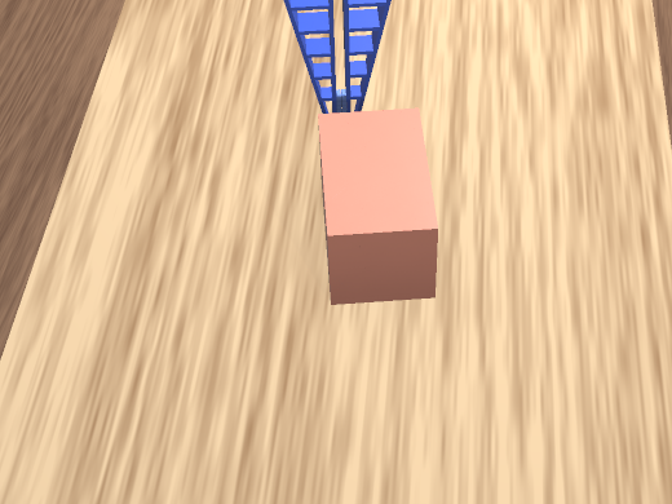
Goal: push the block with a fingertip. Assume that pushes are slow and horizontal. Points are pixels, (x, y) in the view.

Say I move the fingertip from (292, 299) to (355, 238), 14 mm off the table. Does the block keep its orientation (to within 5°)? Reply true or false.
false
